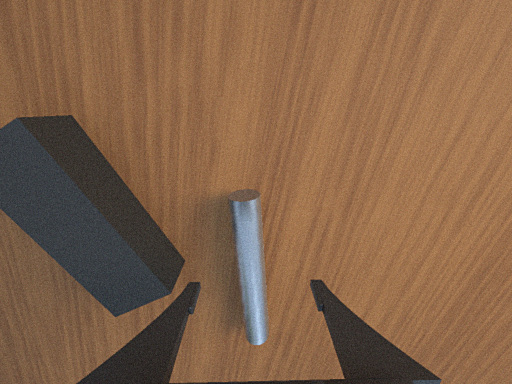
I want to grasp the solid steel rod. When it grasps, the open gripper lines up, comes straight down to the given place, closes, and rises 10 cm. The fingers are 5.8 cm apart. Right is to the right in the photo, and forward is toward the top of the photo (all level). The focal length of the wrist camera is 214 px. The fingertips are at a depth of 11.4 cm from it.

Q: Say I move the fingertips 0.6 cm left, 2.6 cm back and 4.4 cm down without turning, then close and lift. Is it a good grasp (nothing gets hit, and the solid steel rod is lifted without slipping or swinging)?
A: Yes.

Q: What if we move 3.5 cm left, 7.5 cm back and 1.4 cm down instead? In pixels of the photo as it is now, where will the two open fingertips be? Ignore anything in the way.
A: [165, 351] and [246, 349]

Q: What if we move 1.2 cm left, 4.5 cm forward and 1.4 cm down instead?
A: [174, 195] and [287, 193]

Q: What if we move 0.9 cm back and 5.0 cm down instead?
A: [216, 243] and [292, 241]

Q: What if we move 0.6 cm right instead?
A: [211, 284] and [320, 282]

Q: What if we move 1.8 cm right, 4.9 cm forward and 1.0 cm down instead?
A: [233, 190] and [351, 188]

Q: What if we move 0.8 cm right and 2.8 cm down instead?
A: [222, 251] and [311, 249]

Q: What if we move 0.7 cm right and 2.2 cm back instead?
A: [216, 313] and [318, 311]

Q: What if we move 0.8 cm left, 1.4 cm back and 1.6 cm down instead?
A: [194, 282] and [288, 280]
